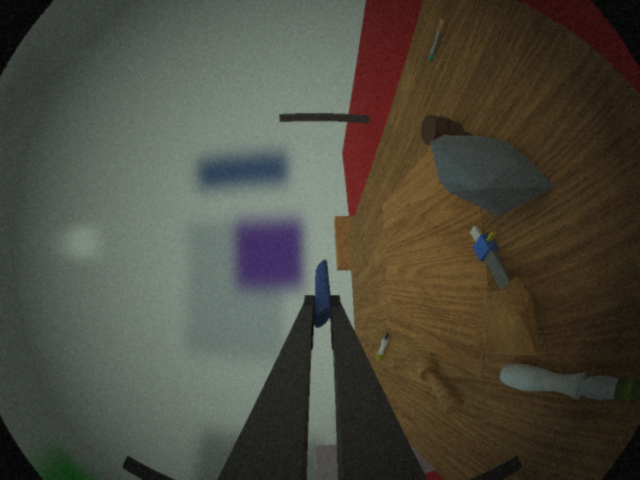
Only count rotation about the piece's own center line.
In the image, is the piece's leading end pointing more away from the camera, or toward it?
away
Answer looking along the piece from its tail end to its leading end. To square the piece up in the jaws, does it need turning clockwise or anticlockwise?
anticlockwise
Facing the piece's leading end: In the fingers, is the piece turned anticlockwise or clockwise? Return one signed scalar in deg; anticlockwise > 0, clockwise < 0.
29.5
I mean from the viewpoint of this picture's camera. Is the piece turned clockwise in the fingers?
yes
